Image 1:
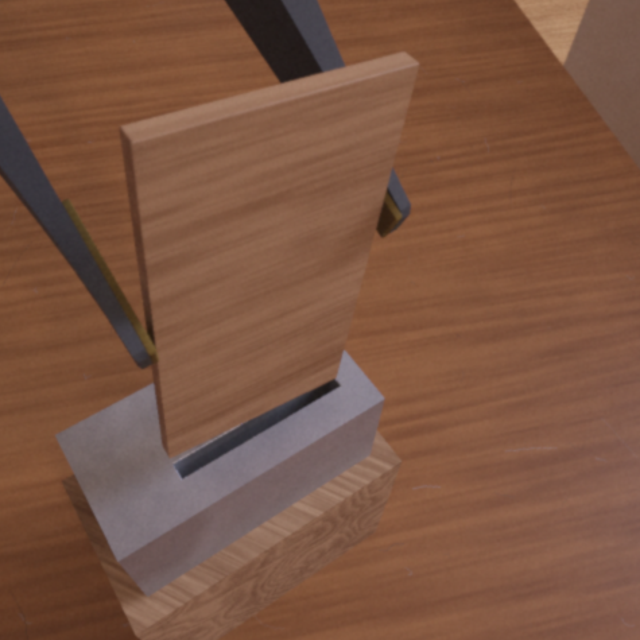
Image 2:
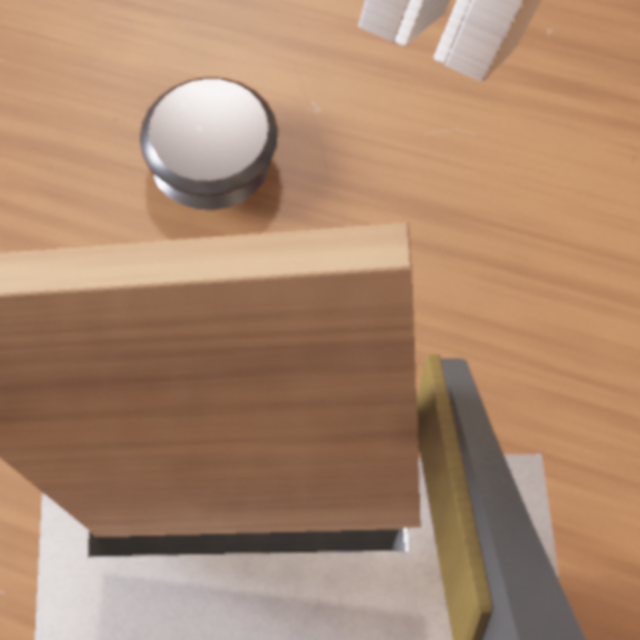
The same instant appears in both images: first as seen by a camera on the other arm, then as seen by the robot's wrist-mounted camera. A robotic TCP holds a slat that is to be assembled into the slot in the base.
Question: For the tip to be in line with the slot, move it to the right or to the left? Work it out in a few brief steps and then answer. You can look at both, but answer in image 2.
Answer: Tip at (254, 519), slot at (245, 538)
Gap along the axis ≈ 10.4 mm
Pushed straight in, it lands at (255, 535)
Its miss has a component of 10.3 px to the right
Scale that way ≈ 6.14 px/mm
Offset = 10.3 / 6.14 = 1.7 mm
So: left
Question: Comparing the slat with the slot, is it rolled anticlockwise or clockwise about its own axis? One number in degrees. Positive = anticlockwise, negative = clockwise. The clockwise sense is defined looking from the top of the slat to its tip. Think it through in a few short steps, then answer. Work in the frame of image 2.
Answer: Across its tip, its midline runs from (96, 523) to (420, 514)
Matched to the slot, that would run from (96, 527) to (420, 511)
So it's rolled about 1° clockwise
So: -1
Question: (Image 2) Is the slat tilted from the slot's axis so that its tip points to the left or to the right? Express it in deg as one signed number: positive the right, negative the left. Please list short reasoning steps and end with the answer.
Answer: Tip at (254, 519)
50 mm back along its center line: (194, 421)
If it were straight, that would be at (244, 414)
The difference has a component of 49.6 px to the left
At about 8.63 px/mm, that's 49.6 / 8.63 = 5.7 mm
Its top leans asin(5.7 / 50) = 7° that way, so its tip points to the right
So: 7
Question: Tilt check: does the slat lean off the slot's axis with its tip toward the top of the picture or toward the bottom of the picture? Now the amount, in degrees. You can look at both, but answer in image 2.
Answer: up, 1 deg
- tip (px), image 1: (253, 410)
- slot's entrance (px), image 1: (259, 423)
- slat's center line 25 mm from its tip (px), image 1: (258, 354)
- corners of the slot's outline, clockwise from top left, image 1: (172, 463), (330, 372), (340, 385), (181, 479)
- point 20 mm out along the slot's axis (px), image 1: (256, 388)
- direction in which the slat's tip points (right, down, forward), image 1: [-0.09, 0.60, 0.79]
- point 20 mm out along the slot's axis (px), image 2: (241, 507)
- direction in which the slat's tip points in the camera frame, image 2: [0.20, 0.41, 0.89]
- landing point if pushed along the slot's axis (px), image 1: (255, 427)
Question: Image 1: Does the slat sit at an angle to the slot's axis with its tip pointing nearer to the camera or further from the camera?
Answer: nearer
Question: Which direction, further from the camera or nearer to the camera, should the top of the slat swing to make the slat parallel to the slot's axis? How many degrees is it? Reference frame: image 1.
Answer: nearer, 4 deg
